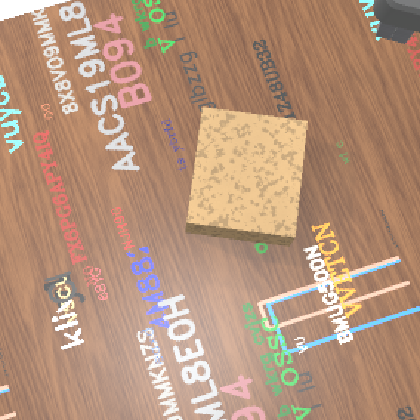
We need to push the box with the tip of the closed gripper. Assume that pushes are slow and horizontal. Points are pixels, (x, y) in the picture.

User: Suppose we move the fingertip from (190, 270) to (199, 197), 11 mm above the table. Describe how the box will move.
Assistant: It slides, and turns clockwise by about 20° (seen from above).
